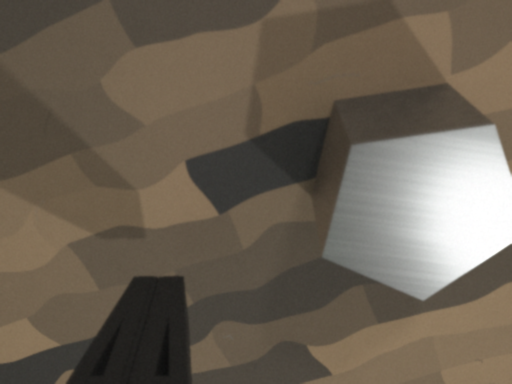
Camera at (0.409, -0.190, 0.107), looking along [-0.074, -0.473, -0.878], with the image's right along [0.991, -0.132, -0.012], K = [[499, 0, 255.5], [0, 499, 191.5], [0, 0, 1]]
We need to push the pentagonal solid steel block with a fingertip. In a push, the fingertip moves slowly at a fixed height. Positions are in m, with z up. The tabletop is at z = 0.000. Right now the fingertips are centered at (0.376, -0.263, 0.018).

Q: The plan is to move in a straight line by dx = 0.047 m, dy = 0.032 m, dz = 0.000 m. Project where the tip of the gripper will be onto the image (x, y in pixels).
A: (364, 145)

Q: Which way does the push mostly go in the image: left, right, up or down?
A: right

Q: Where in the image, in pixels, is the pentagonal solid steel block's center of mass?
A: (406, 186)

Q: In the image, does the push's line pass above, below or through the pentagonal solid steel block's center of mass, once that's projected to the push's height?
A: Above it

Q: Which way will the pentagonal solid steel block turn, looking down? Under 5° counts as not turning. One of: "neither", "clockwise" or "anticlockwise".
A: clockwise

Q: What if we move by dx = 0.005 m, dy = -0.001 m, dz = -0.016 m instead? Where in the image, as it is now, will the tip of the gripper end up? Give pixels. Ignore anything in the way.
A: (191, 259)

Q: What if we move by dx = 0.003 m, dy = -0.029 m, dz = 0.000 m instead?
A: (199, 383)

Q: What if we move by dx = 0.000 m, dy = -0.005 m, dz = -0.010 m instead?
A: (173, 286)
